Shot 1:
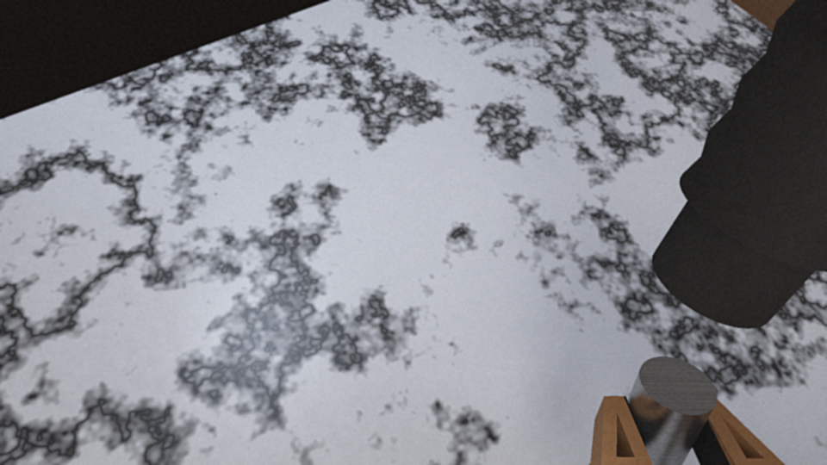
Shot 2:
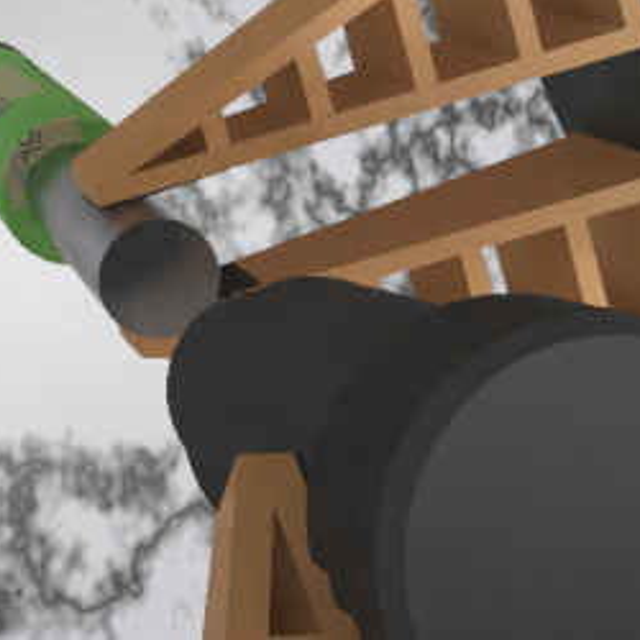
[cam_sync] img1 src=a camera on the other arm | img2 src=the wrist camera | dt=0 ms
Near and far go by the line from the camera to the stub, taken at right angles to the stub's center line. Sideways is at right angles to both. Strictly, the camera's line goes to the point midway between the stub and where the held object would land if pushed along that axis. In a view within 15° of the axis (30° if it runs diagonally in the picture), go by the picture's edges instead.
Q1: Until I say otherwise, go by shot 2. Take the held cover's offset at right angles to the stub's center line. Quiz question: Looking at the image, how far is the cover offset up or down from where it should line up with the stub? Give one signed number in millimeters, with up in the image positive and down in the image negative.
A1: -3.3 mm

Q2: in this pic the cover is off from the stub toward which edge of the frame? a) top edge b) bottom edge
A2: b

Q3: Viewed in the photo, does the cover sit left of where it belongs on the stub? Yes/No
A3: No

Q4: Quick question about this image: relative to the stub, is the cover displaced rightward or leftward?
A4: It's displaced rightward.

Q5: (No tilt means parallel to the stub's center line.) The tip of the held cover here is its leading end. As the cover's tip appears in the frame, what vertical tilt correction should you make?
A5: Tip tilted up

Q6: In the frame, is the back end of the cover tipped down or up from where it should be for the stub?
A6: up

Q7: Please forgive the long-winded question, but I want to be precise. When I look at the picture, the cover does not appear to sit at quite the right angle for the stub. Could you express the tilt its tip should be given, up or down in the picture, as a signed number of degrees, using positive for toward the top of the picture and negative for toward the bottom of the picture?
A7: +11.2°
